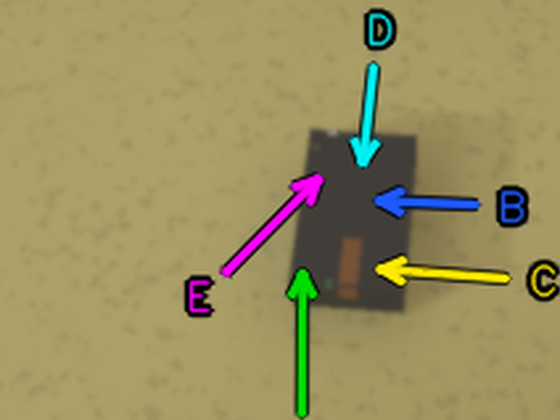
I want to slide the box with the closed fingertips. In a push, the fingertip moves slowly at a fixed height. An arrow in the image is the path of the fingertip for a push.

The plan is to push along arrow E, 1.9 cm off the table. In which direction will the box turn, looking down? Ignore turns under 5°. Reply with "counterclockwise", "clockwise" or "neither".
clockwise
